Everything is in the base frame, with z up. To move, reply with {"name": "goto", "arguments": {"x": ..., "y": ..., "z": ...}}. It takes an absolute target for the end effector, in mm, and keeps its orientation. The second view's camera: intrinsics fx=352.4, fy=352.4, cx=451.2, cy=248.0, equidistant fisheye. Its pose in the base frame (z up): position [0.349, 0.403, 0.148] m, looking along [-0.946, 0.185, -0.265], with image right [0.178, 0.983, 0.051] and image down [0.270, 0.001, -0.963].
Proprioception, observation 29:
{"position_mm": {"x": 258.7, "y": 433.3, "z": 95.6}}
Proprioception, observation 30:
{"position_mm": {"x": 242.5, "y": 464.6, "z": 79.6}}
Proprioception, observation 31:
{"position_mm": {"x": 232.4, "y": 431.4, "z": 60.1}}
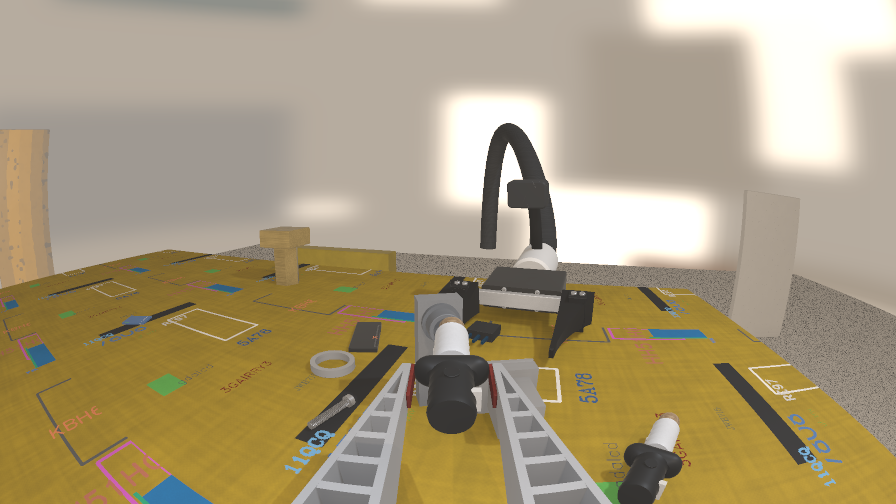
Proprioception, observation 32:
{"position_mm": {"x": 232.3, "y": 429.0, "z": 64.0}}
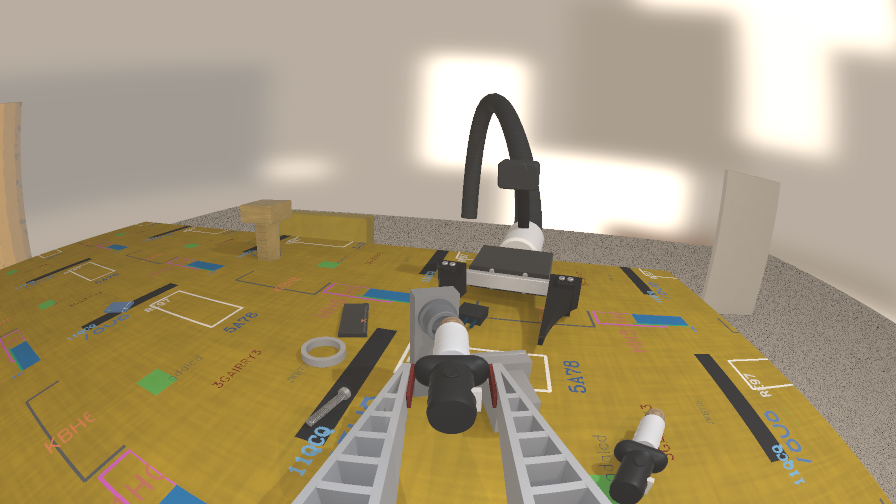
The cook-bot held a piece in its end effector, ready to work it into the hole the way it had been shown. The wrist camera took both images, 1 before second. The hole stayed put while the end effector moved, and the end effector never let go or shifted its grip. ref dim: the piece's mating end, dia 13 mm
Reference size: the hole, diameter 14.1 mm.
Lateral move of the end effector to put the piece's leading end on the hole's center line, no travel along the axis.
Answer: {"name": "goto", "arguments": {"x": 232.2, "y": 429.6, "z": 57.2}}
